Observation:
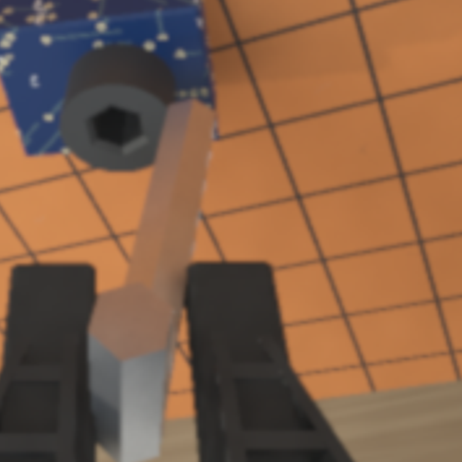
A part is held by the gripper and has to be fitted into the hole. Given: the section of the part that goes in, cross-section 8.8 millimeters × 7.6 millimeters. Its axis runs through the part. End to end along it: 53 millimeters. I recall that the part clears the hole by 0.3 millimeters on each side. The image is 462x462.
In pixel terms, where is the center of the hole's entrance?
(117, 130)

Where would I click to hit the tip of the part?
(192, 116)

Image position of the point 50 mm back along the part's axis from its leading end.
(127, 420)

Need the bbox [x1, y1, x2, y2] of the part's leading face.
[172, 99, 213, 132]

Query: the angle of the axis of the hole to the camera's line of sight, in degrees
42.4°

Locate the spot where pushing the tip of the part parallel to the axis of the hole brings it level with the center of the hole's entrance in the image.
(192, 113)

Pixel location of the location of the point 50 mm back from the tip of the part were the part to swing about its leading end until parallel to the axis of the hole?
(199, 424)

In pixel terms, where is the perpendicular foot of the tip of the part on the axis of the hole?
(117, 133)

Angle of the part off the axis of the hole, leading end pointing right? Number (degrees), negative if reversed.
8.9

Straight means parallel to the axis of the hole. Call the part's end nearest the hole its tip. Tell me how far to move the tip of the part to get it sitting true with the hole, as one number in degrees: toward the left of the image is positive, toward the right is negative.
8.9°

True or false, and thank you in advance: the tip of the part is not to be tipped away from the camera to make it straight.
False

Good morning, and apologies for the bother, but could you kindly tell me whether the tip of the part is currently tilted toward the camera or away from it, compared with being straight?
Toward

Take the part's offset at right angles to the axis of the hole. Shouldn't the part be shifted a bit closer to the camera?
No

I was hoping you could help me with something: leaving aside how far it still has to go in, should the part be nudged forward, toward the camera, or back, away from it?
back

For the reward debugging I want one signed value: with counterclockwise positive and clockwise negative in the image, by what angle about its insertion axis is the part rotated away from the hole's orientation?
-10.6°

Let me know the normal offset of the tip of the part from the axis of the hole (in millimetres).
13.2 mm
